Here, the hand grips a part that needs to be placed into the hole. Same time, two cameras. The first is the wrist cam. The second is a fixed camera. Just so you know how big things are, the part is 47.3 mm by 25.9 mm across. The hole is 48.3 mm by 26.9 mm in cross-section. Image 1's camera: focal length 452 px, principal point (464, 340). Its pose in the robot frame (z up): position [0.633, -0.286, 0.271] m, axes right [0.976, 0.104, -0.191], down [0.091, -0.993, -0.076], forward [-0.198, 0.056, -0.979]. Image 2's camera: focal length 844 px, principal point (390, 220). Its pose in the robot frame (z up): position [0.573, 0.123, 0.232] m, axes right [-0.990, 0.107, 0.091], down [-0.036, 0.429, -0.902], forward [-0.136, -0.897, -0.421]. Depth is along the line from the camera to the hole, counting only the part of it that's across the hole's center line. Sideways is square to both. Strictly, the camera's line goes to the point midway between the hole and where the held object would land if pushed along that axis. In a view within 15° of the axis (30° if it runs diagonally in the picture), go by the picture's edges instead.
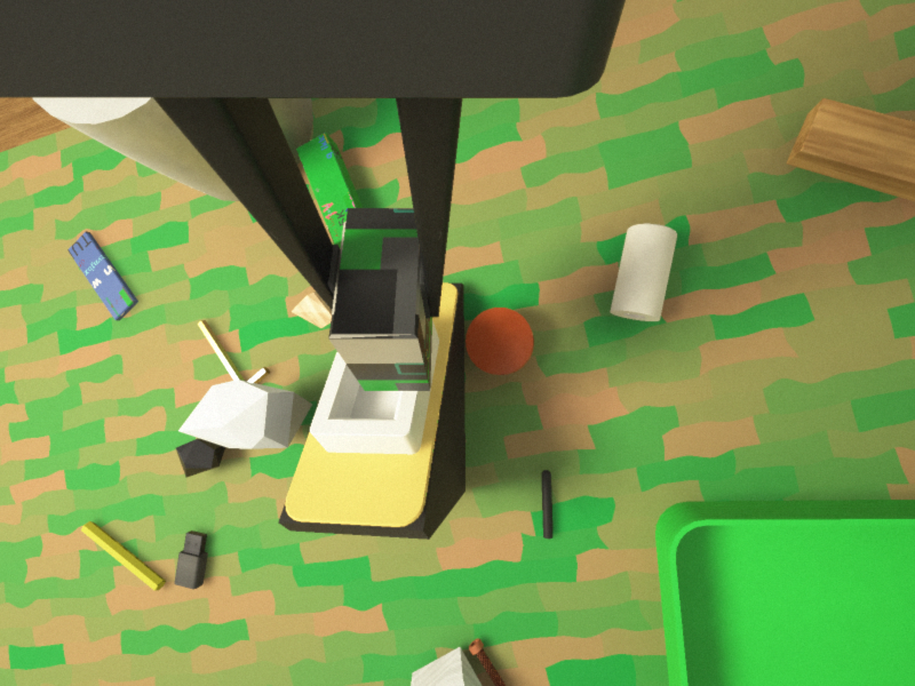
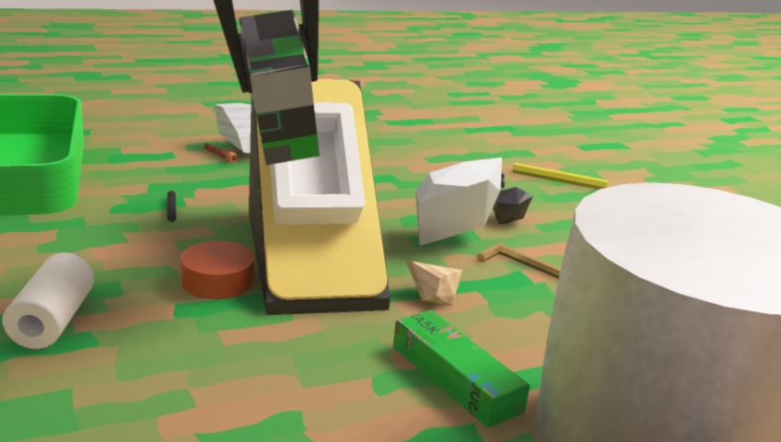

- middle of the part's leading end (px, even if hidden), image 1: (401, 336)
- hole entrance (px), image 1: (375, 369)
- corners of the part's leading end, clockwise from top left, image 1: (376, 289), (431, 289), (428, 389), (367, 389)
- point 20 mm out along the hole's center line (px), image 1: (360, 342)
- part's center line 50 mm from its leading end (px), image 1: (380, 273)
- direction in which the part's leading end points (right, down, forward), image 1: [0.00, 0.40, 0.92]
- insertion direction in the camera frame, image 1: [0.16, 0.63, 0.76]
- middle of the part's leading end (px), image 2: (285, 131)
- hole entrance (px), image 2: (316, 153)
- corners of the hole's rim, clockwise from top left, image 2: (287, 115), (337, 115), (346, 192), (294, 192)
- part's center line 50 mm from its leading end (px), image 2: (273, 46)
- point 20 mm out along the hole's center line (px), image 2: (321, 130)
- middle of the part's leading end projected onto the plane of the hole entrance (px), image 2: (282, 155)
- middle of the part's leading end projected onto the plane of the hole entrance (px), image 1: (413, 366)

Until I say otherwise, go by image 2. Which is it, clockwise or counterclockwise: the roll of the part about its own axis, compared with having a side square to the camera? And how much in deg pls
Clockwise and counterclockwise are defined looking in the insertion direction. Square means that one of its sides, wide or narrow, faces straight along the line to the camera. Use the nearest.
counterclockwise, 3°

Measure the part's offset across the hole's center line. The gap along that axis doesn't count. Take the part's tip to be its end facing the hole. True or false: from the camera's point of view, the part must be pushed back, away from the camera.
True

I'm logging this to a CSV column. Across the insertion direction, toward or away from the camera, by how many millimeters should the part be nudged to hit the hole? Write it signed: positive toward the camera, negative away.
-6

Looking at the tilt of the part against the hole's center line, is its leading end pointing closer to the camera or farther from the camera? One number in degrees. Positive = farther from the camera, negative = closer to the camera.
-13

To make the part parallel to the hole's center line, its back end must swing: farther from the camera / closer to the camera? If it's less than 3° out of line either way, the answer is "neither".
closer

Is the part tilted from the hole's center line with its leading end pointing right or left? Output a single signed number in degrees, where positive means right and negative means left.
14

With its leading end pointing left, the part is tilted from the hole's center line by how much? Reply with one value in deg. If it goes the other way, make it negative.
-14

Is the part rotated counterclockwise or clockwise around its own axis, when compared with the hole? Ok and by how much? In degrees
counterclockwise, 4°
